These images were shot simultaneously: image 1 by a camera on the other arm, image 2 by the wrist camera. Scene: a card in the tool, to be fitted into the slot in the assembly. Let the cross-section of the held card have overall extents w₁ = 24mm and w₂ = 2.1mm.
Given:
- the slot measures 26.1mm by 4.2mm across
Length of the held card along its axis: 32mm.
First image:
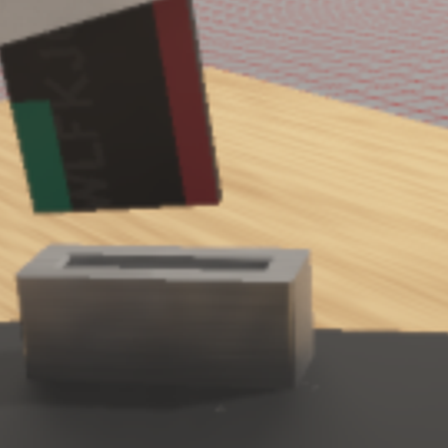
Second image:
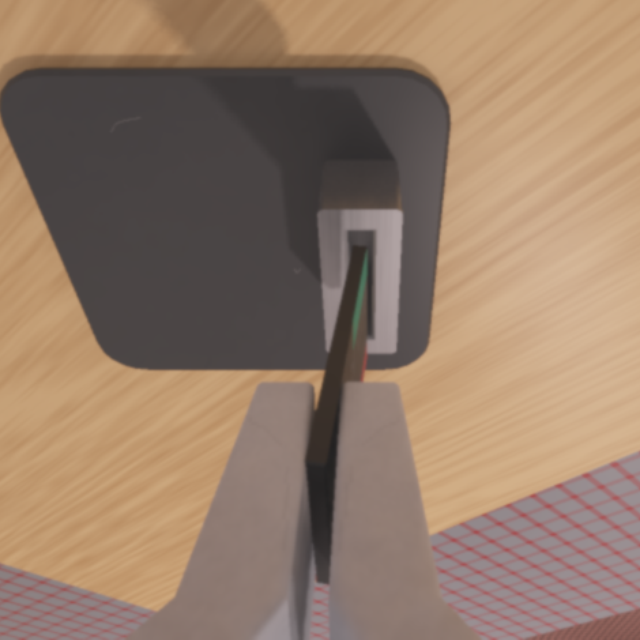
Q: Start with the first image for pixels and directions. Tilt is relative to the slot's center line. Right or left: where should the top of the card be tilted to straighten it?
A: right

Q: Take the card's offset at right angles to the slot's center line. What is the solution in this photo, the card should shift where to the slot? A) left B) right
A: B

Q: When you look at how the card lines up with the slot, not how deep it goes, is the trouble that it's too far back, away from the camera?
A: Yes

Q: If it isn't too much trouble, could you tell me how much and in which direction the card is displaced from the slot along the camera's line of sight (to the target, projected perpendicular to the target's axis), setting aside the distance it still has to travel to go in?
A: 1.3 mm away from the camera

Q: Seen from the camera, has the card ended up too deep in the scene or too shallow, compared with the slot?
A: Too deep

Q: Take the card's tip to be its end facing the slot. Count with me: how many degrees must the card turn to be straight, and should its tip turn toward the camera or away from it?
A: 5.6 degrees, toward the camera.

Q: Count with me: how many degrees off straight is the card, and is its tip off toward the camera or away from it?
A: 5.6 degrees, away from the camera.
